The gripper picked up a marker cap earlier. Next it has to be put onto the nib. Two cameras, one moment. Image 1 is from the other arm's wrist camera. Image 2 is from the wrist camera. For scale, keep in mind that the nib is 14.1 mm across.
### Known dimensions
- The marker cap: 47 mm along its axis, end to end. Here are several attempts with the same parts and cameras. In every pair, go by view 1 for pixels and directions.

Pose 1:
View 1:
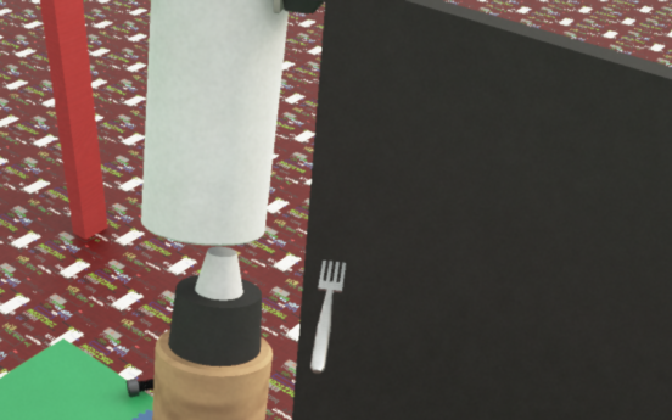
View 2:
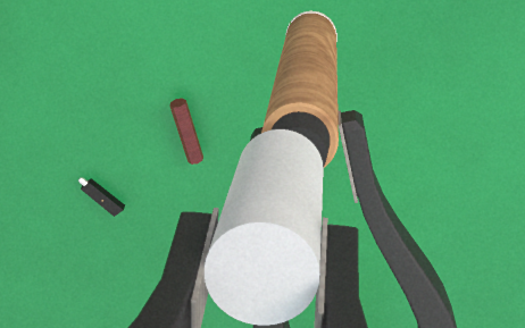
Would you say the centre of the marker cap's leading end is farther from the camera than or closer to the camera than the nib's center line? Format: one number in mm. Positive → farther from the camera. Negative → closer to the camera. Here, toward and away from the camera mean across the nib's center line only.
1

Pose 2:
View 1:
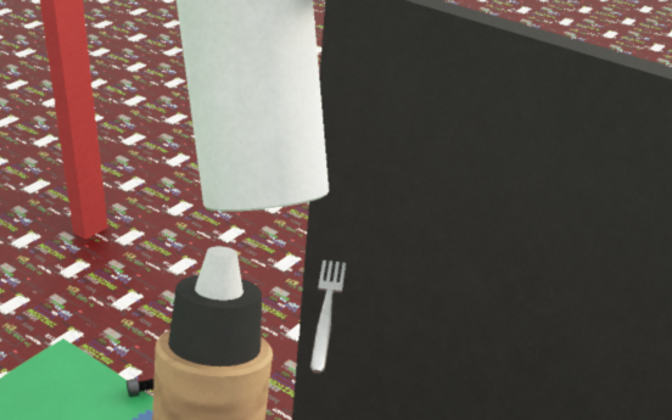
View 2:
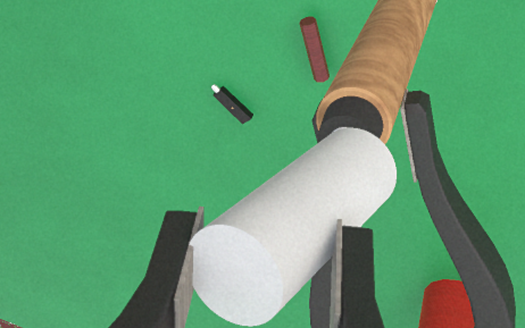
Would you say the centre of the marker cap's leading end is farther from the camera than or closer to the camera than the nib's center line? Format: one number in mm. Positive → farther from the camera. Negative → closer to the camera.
1

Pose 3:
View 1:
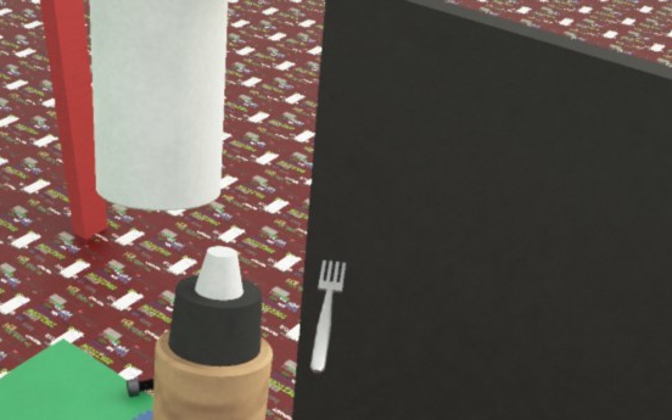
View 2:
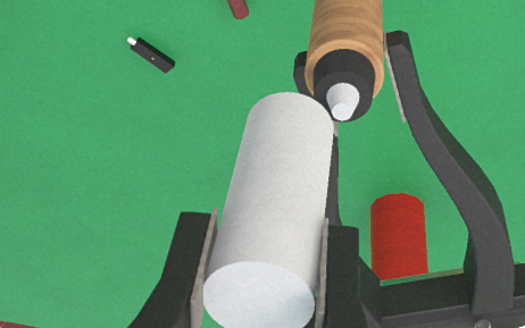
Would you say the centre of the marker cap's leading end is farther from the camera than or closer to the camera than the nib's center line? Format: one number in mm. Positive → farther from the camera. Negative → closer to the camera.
4

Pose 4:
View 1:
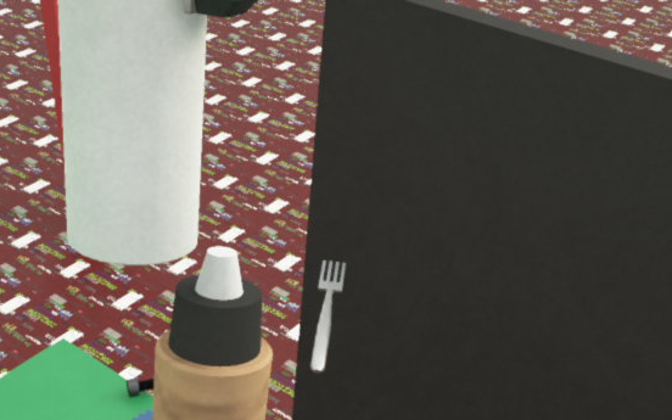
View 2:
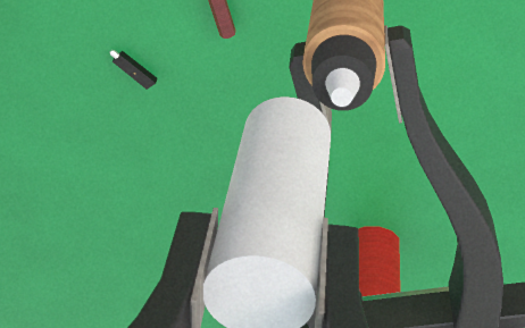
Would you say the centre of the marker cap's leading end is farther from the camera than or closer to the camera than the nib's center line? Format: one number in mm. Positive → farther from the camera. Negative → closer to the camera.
-4

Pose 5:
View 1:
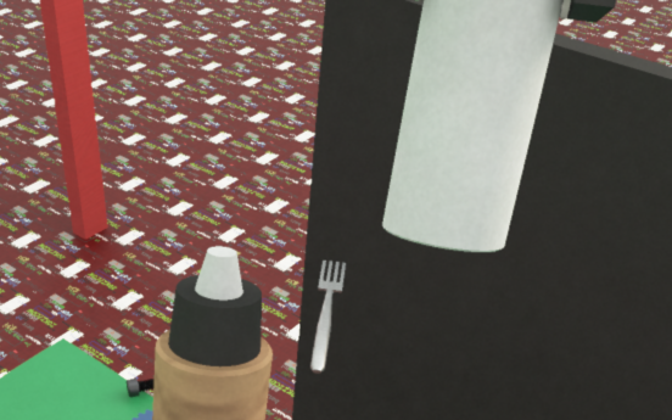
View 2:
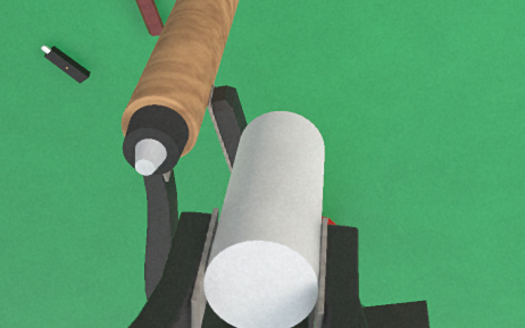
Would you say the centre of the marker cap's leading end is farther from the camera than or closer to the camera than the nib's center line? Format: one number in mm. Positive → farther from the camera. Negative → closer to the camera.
6

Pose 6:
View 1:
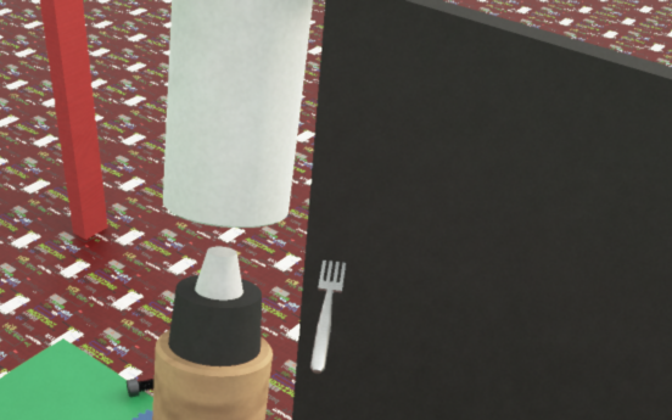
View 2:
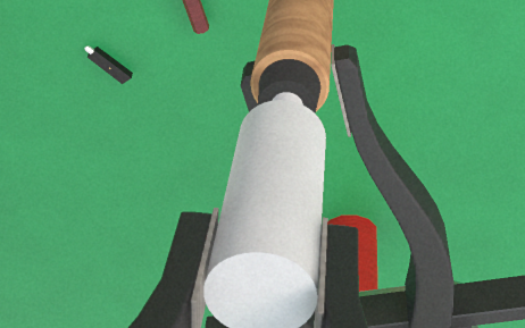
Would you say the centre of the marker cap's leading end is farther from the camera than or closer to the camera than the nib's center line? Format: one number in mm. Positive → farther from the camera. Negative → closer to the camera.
0
